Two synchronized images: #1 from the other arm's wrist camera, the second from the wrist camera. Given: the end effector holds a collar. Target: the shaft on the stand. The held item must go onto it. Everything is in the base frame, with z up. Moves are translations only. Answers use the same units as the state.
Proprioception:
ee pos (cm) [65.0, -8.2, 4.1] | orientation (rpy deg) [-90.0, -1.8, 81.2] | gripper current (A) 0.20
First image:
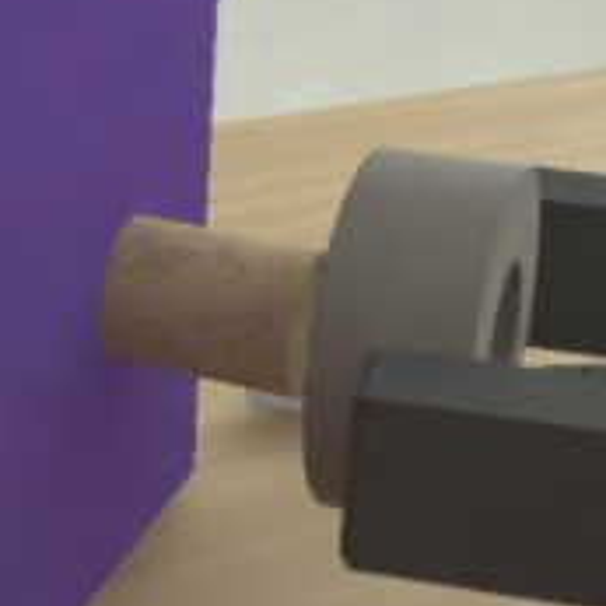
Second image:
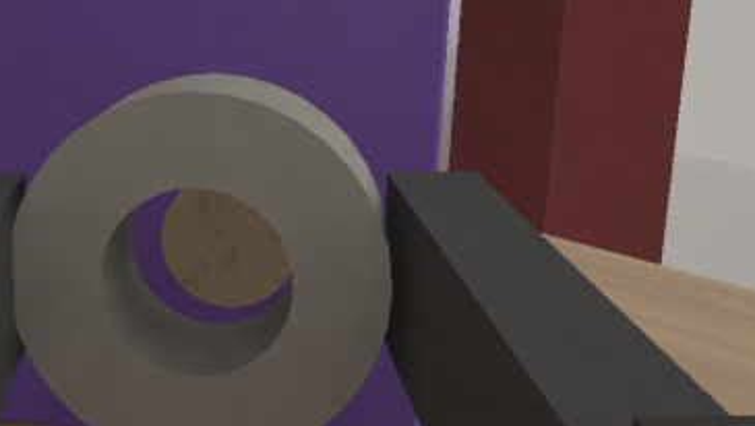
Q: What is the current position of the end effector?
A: [65.0, -8.2, 4.1]

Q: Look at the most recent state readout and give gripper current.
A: 0.20 A
